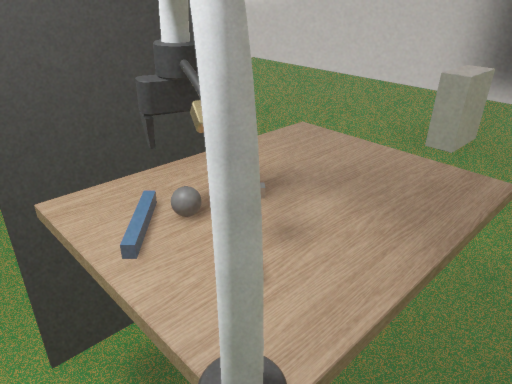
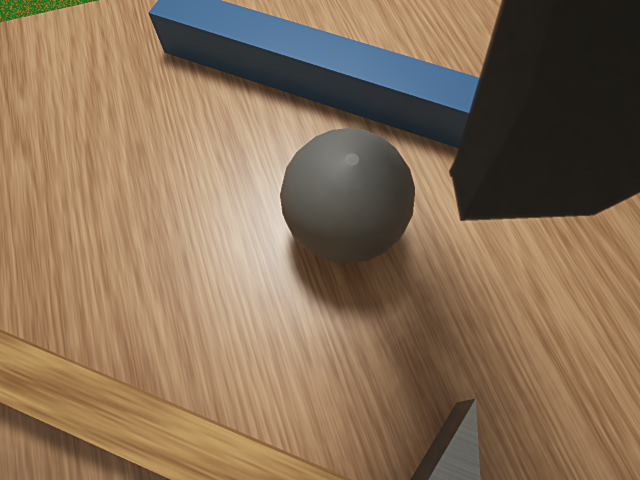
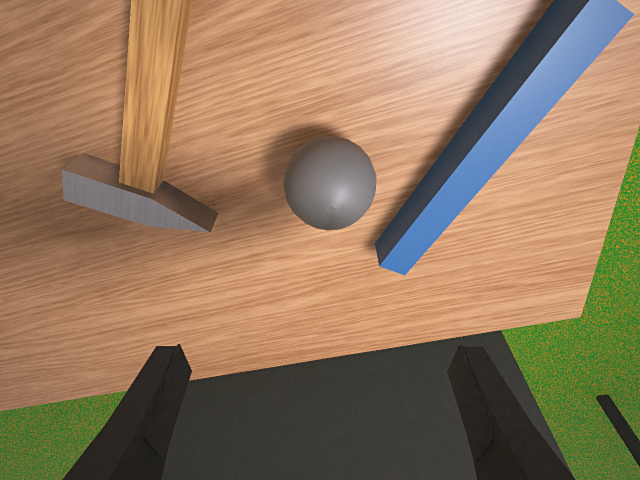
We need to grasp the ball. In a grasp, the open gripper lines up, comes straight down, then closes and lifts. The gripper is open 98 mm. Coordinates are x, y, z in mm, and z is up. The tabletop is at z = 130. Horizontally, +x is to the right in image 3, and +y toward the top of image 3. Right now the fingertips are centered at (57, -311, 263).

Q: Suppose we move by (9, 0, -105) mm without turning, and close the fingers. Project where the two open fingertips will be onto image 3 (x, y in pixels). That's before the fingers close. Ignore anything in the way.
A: (254, 202) and (414, 203)

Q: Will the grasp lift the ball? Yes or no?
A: Yes
